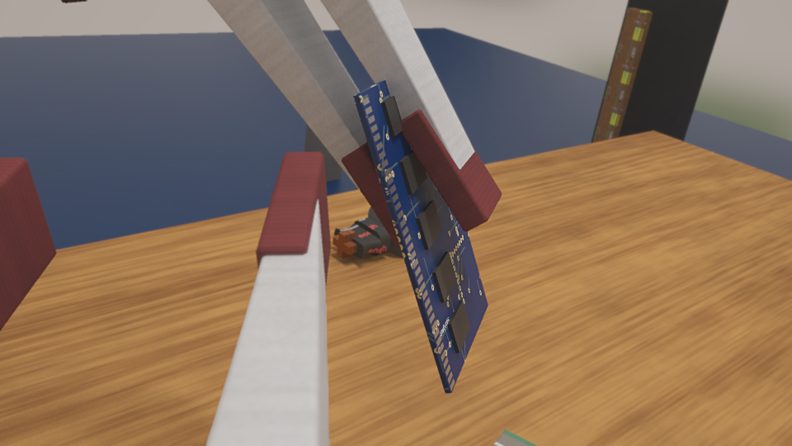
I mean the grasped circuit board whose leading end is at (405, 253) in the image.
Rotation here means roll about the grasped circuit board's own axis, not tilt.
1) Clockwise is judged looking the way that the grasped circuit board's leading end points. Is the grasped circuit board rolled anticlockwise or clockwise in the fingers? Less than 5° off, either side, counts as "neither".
anticlockwise
